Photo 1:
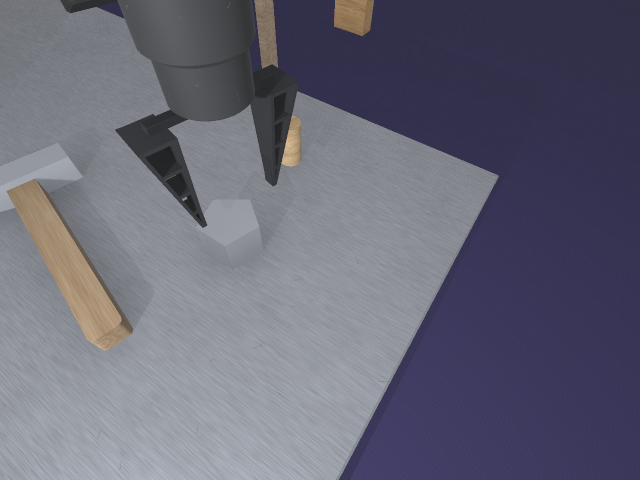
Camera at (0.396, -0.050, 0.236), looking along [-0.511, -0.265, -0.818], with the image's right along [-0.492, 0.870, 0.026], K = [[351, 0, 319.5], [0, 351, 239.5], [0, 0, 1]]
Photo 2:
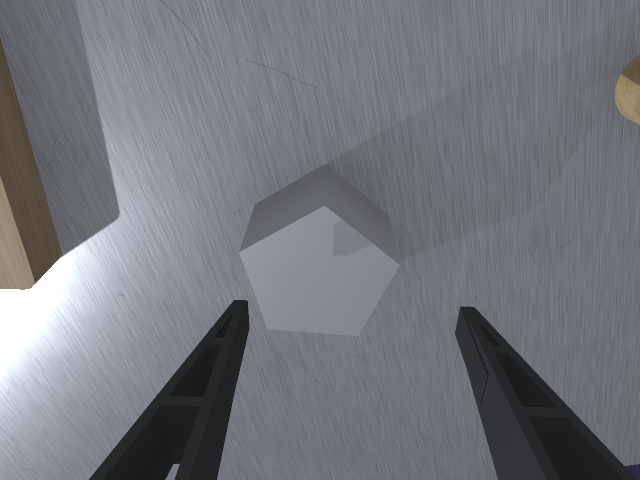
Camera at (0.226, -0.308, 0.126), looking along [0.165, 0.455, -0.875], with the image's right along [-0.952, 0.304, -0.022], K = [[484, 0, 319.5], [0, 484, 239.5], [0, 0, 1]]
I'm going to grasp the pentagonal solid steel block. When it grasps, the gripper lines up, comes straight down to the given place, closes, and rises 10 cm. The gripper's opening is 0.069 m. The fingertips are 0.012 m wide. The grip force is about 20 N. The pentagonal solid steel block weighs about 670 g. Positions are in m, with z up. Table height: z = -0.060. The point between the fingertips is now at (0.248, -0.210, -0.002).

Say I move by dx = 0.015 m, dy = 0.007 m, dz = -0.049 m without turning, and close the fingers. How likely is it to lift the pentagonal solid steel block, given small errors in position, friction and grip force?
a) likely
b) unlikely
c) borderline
a

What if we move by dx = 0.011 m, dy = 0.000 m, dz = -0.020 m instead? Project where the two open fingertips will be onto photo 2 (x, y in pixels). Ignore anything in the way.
(229, 287) and (415, 292)

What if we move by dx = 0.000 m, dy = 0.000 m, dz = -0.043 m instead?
(264, 249) and (433, 254)

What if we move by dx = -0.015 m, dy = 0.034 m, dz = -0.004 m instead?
(323, 369) and (512, 374)
